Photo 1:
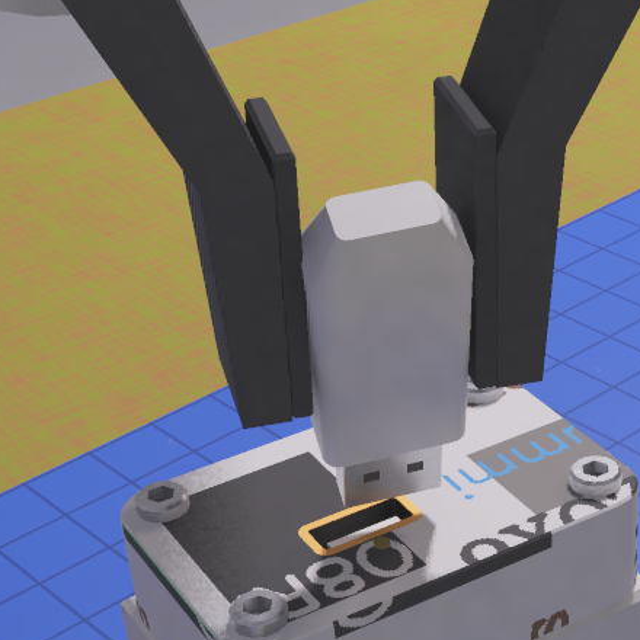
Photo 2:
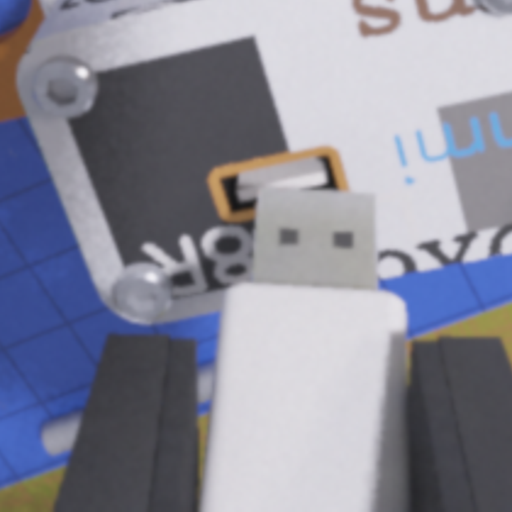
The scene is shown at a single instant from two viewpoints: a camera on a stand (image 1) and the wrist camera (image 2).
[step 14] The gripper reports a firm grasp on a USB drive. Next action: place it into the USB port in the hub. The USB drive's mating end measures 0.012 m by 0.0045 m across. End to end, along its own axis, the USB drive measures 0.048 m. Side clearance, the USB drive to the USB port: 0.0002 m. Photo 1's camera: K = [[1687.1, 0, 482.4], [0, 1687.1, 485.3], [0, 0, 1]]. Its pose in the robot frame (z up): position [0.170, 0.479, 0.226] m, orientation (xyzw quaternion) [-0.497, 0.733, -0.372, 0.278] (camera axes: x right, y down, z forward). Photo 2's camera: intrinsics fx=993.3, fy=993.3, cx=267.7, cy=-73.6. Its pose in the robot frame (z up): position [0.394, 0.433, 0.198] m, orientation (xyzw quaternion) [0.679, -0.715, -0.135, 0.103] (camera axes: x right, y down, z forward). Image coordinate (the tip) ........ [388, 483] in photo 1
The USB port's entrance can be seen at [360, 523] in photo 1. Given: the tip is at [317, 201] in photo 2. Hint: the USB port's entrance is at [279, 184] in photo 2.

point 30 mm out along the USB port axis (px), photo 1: [339, 304]
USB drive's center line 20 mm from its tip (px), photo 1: [386, 382]
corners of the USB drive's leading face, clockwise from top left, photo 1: [335, 479], [431, 458], [441, 487], [345, 509]
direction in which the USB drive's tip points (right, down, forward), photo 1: [-0.04, 0.56, 0.83]
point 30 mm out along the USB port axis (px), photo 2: [269, 402]
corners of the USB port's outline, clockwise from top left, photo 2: [218, 177], [329, 153], [340, 190], [230, 214]
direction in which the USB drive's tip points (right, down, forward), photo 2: [0.07, -0.65, 0.75]
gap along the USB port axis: 4.3 mm
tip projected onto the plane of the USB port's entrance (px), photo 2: [317, 177]
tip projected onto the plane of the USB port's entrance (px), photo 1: [391, 512]
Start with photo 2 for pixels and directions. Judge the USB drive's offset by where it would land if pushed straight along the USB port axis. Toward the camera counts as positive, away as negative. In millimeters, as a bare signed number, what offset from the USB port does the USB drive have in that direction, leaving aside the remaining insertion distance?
0.9
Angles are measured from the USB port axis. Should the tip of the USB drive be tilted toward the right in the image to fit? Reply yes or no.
no
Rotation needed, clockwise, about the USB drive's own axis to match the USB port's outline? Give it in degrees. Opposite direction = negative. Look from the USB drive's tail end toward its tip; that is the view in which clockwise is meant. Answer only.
-16
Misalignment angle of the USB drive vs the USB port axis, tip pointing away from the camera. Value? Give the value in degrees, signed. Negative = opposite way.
-22
